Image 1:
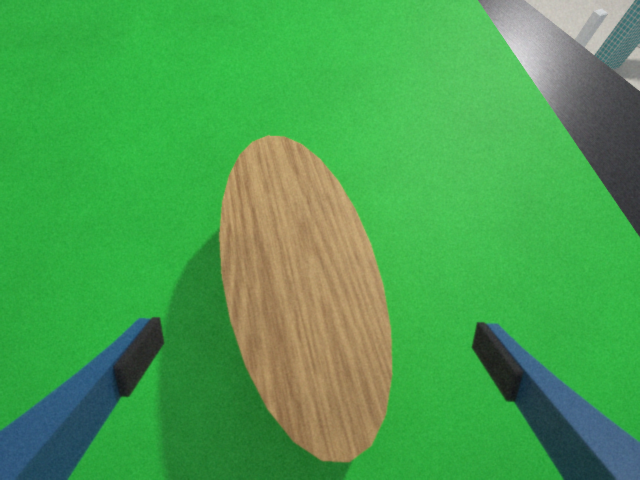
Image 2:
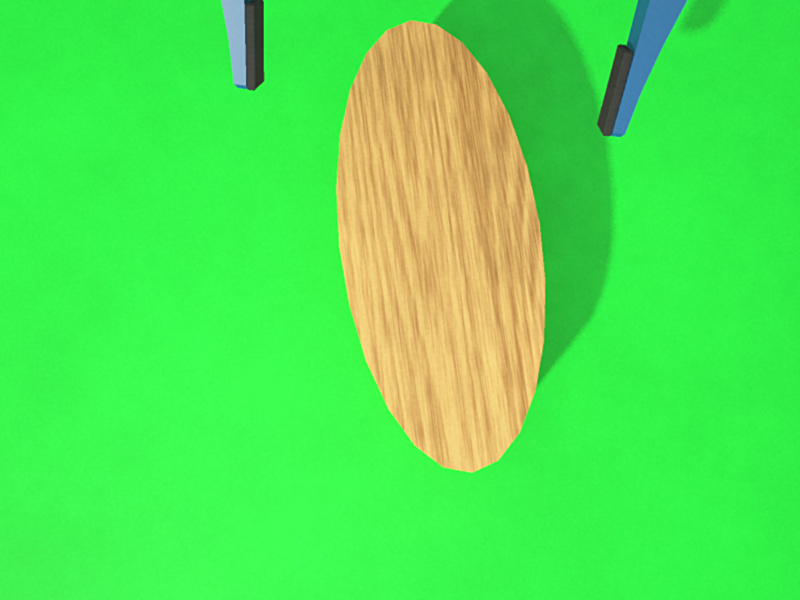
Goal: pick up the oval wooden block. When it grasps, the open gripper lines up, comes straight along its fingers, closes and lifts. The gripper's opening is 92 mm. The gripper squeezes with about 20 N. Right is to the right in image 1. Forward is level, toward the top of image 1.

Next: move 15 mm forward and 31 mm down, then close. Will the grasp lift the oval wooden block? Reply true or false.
true

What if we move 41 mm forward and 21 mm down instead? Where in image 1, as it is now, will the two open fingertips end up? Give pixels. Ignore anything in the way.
[204, 242] and [430, 246]

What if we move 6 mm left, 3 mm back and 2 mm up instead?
[138, 338] and [458, 343]

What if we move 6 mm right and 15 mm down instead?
[198, 342] and [472, 346]

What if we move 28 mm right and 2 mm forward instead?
[257, 324] and [563, 329]
